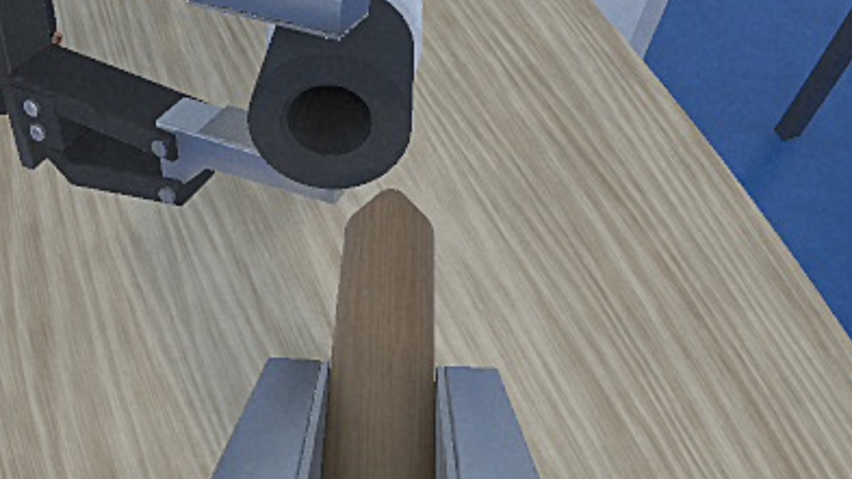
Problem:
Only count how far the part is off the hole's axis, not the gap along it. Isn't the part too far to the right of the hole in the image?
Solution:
Yes
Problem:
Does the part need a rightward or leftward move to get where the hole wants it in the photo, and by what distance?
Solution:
Leftward, 13.3 mm
